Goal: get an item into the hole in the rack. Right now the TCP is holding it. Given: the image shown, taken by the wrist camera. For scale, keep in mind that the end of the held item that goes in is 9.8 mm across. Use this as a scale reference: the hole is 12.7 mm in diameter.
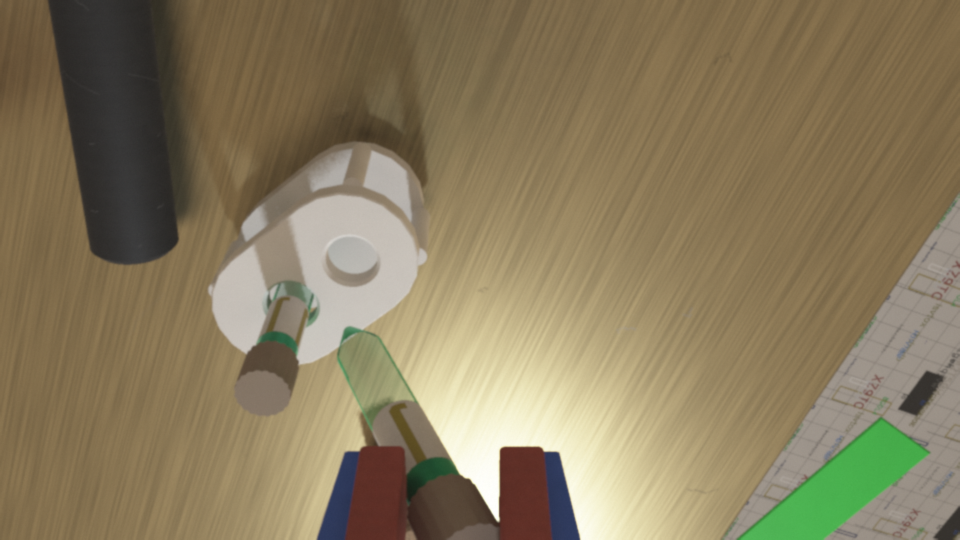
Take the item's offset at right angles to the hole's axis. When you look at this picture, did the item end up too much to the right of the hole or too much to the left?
right
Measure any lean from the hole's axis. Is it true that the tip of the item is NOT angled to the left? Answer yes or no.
no
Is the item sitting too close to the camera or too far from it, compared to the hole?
Too close
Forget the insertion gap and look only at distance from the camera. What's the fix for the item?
Move it away from the camera.
